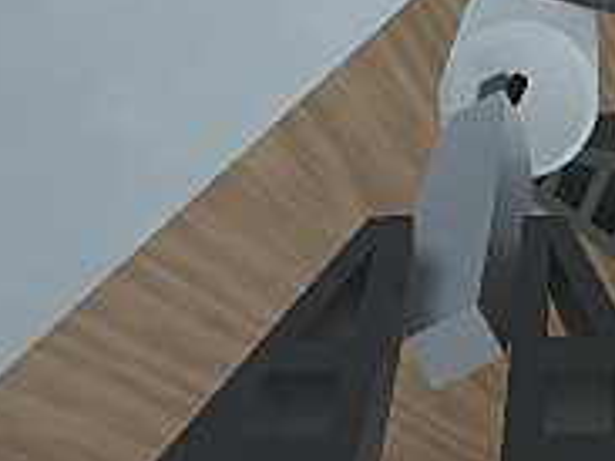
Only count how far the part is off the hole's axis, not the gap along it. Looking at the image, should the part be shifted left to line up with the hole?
No
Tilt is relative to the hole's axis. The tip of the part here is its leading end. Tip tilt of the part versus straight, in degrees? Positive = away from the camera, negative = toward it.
-4°
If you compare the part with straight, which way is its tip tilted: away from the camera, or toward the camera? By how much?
Toward the camera, 4 degrees
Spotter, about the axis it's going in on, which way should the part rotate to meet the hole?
Counterclockwise
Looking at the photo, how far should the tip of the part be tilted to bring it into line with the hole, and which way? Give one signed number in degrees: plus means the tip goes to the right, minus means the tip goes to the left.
2°
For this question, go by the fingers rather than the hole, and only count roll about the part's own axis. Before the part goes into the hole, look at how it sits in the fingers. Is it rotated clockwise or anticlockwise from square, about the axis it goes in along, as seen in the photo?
It's rotated anticlockwise from square.
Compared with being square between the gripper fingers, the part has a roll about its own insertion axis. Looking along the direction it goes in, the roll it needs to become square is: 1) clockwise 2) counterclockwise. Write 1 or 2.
1
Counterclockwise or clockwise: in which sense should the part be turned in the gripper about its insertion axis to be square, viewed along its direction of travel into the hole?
Clockwise
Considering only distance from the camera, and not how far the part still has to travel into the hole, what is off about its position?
It is too close to the camera
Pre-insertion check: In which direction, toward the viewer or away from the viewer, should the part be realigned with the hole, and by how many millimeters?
Away from the viewer, 1 mm
